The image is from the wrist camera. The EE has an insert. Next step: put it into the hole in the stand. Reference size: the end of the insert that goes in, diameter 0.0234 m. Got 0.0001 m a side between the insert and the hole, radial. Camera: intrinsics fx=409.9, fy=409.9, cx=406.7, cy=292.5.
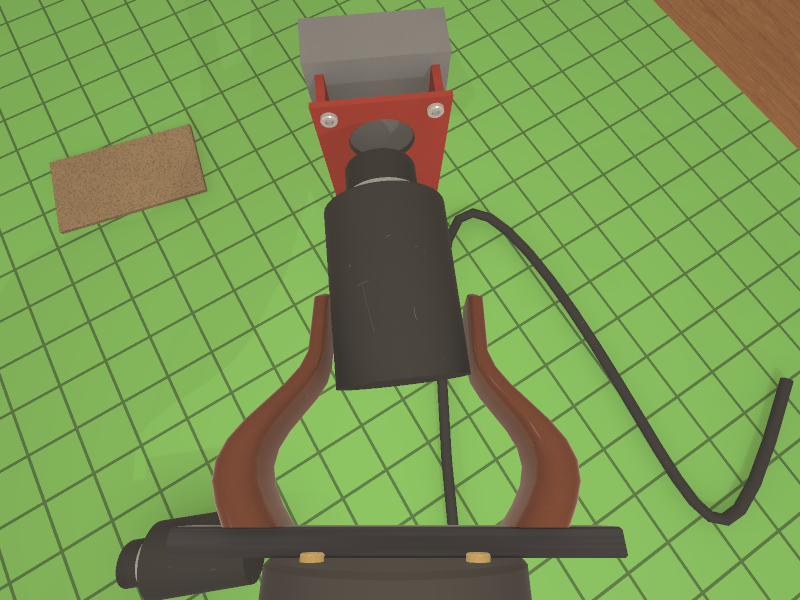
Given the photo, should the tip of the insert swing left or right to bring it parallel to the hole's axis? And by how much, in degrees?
0°

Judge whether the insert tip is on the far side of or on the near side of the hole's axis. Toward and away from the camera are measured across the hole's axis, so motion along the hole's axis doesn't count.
Near side

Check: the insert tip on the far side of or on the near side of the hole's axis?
Near side
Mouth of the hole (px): (382, 141)
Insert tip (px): (379, 168)
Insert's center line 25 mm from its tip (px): (387, 237)
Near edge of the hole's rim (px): (380, 120)
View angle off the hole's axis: 54°
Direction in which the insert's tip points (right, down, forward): [-0.12, -0.96, 0.26]
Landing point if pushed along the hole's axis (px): (374, 121)
